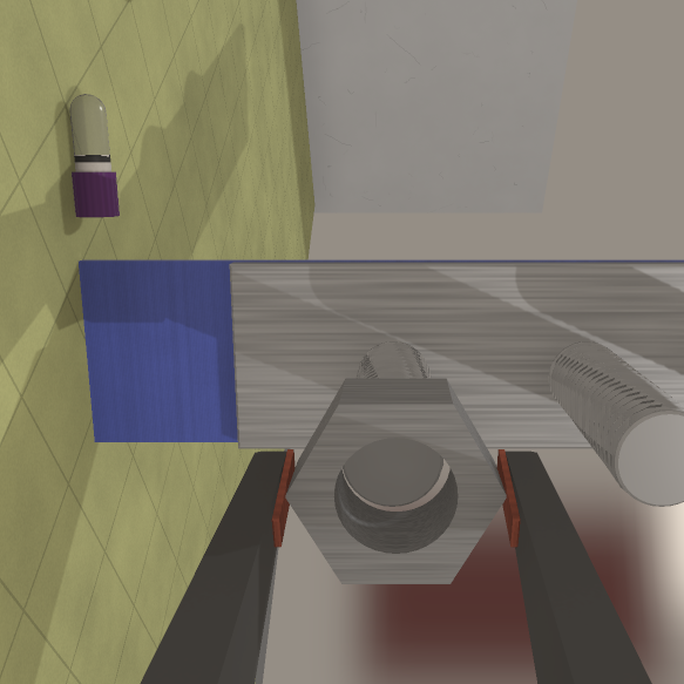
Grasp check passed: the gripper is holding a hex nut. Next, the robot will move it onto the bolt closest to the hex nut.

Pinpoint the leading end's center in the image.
(396, 460)

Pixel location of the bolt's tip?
(392, 460)

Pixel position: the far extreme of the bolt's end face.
(391, 505)

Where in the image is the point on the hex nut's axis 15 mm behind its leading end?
(396, 486)

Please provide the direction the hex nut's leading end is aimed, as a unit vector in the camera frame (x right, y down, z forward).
[0.00, -0.22, 0.98]

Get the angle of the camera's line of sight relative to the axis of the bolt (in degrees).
21

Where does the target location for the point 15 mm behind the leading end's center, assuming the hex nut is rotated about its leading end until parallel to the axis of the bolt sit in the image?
(396, 486)

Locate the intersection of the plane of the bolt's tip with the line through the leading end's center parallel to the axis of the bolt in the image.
(396, 460)

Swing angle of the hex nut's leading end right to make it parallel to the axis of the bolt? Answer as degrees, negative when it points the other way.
0

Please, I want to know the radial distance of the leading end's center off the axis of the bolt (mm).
1
